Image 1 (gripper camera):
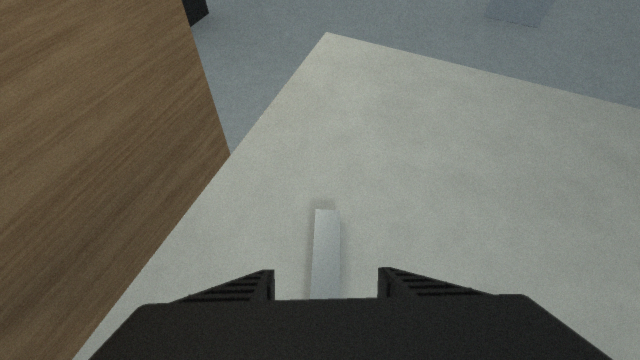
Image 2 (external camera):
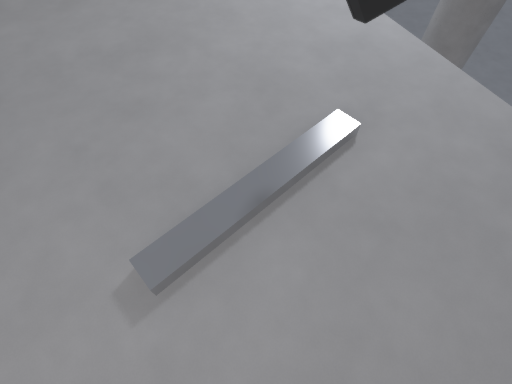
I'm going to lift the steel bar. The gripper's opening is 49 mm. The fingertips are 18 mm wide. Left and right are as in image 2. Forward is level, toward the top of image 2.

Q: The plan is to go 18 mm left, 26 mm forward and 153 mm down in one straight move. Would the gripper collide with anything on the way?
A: Yes.
